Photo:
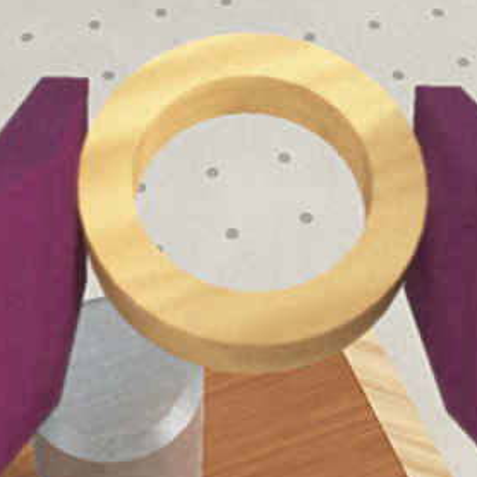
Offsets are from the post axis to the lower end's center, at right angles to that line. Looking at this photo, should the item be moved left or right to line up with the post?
It should be moved left.

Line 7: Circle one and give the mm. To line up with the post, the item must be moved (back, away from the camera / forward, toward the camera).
Forward, toward the camera, 1.2 mm

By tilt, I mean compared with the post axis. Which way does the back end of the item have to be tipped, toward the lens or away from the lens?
Away from the lens
